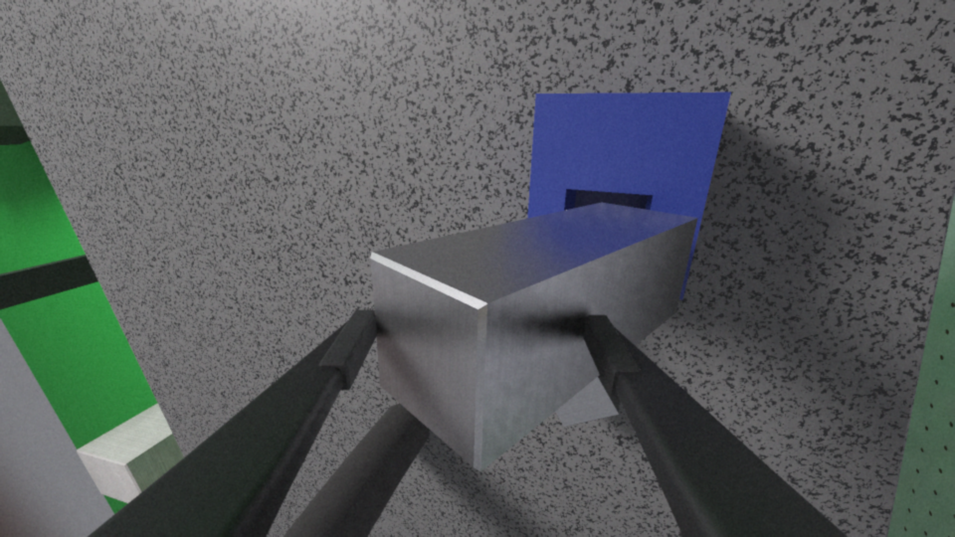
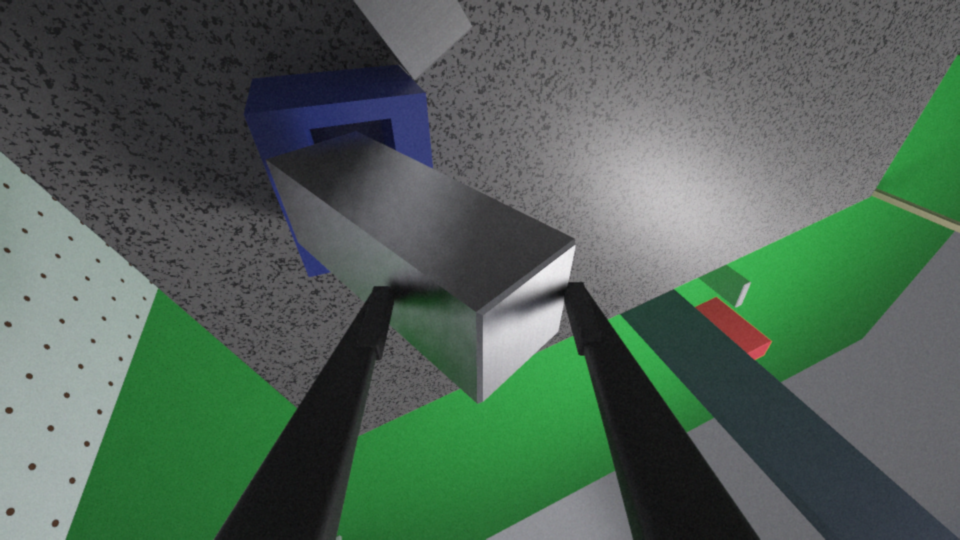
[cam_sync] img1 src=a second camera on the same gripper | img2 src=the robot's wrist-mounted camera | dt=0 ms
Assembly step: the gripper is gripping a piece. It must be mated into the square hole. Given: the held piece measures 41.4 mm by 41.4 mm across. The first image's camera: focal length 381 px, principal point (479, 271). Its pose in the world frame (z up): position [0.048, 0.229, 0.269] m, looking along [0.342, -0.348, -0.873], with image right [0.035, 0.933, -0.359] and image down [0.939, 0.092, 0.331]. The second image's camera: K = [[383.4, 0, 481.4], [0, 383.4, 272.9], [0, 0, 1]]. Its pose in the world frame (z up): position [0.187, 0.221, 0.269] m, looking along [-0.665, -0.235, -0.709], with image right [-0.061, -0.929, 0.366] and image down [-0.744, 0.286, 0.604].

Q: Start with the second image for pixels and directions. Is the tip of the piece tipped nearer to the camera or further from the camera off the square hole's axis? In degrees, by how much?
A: Nearer, 1 degree

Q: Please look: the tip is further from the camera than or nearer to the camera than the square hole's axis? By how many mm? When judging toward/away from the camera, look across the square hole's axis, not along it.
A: Nearer, 2 mm

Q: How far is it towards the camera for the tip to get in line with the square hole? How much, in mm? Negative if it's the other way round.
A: -2

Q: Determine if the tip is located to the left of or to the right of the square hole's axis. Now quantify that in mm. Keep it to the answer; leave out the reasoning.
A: Left, 18 mm

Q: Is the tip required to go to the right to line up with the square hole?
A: Yes
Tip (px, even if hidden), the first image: (638, 254)
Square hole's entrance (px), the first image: (602, 232)
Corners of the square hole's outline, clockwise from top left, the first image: (566, 188), (653, 195), (638, 275), (558, 264)
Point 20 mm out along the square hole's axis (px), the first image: (599, 242)
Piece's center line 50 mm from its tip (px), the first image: (579, 282)
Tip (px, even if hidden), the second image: (325, 186)
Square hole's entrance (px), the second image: (358, 163)
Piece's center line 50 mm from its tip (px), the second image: (388, 229)
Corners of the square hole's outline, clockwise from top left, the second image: (304, 129), (390, 118), (402, 191), (327, 205)
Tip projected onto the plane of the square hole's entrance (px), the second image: (321, 165)
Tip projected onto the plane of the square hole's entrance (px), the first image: (638, 240)

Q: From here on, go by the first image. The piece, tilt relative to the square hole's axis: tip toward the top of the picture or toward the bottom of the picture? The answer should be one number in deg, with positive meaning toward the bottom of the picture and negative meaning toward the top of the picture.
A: 1
